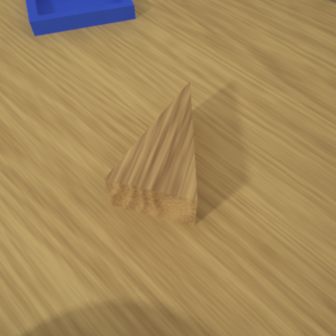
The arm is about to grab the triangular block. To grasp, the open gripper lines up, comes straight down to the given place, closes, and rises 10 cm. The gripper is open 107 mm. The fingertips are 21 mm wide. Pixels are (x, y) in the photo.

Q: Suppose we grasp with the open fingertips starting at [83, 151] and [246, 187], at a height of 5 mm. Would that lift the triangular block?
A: Yes.
